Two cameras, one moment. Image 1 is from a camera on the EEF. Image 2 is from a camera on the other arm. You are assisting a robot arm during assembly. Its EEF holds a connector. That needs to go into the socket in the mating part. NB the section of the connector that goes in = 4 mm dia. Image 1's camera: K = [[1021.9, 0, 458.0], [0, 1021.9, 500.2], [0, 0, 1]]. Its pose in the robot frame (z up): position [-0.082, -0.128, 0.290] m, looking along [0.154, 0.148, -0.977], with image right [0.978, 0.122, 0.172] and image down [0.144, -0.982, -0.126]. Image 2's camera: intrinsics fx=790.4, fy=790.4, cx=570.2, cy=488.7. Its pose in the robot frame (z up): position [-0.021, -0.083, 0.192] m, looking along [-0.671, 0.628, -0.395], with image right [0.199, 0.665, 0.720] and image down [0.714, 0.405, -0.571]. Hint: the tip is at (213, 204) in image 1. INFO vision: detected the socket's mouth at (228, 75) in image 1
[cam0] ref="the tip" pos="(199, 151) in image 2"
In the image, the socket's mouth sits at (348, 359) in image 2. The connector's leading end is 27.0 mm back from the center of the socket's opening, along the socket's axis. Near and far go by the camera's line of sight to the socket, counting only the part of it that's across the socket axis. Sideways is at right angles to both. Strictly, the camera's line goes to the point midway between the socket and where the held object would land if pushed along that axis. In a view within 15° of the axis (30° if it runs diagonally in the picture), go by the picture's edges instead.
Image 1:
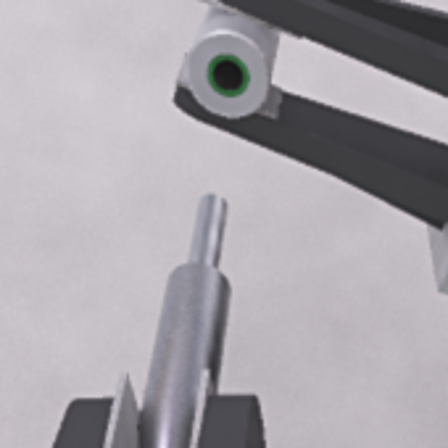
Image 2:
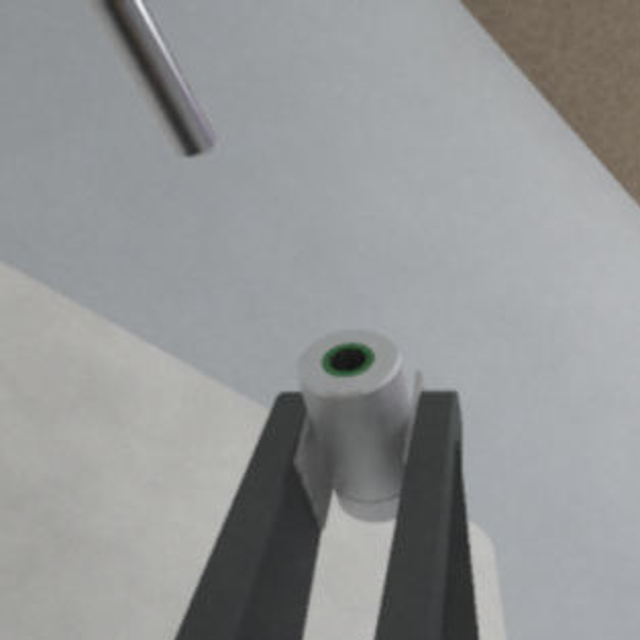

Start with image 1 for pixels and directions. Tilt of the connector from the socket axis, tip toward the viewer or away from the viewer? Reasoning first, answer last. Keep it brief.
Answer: Tip at (213, 204)
30 mm back along its center line: (188, 354)
If it were straight, that would be at (184, 317)
The difference has a component of 36.6 px away from the viewer
At about 7.53 px/mm, that's 36.6 / 7.53 = 4.9 mm
Its back end leans asin(4.9 / 30) = 9° that way, so its tip points toward the viewer
Answer: toward
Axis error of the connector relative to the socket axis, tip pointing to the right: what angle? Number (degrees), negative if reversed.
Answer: -3
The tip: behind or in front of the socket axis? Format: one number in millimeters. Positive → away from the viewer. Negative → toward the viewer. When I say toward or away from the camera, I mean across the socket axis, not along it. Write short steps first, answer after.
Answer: Image 1: tip at (213, 204), socket at (228, 75)
Image 2: tip at (199, 151), socket at (348, 359)
Let g be the gap along the axis, d the offset away from image 1's camera, and s the offset to the right in image 1
s ≈ 2.8 mm
In image 1 it looks 15.9 mm out along the axis: 0.32 g + 0.95 d - 0.02 s = 15.9
In image 2 it looks 21.0 mm out along the axis: 0.78 g + 0.2 d - 0.59 s = 21.0
Solving: g = 27.1 mm, d = 7.7 mm
Answer: 7.7
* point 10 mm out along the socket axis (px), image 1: (221, 98)
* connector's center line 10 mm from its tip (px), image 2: (135, 36)
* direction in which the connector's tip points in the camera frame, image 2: [0.15, 0.60, 0.78]
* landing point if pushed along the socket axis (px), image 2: (278, 374)
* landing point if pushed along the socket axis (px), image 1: (232, 130)
